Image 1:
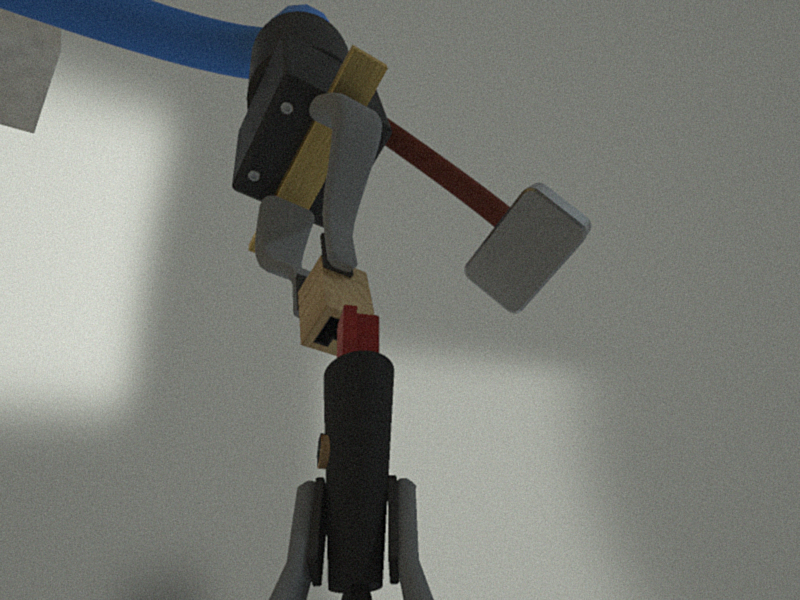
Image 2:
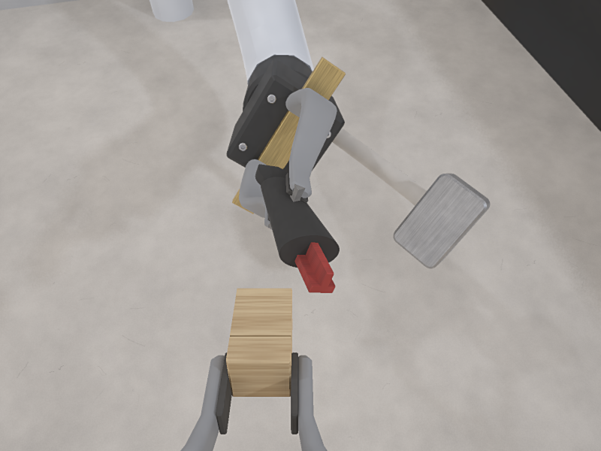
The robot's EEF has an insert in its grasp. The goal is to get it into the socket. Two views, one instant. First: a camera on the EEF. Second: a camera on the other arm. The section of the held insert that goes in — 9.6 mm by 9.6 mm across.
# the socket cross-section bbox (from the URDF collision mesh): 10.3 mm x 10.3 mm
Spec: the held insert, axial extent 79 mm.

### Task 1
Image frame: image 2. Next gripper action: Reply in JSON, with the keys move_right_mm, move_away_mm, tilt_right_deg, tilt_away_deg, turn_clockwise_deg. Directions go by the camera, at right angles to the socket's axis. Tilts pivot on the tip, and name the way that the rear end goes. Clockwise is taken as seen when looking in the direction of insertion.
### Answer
{"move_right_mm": -20.0, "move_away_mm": -5.9, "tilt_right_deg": 18, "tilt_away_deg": 2, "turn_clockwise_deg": 20}
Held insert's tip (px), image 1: [359, 316]
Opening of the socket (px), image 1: [338, 335]
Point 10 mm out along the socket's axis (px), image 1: [341, 358]
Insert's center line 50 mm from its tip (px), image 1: [356, 519]
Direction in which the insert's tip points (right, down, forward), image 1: [-0.02, -0.83, 0.55]
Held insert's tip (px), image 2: [325, 283]
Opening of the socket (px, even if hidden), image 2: [265, 306]
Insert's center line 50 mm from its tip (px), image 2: [285, 202]
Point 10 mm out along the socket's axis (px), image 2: [267, 283]
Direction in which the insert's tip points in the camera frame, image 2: [0.31, 0.62, -0.72]
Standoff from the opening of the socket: 15.8 mm
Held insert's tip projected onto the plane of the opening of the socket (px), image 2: [328, 318]
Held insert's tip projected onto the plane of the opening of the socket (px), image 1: [353, 279]
